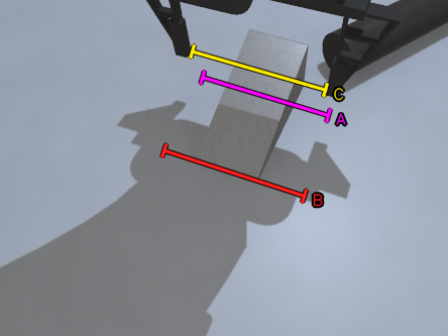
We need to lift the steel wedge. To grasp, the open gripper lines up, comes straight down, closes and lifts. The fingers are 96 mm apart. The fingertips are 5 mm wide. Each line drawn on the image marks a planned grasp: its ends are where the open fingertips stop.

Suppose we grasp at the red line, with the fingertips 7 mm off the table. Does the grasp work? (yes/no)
no
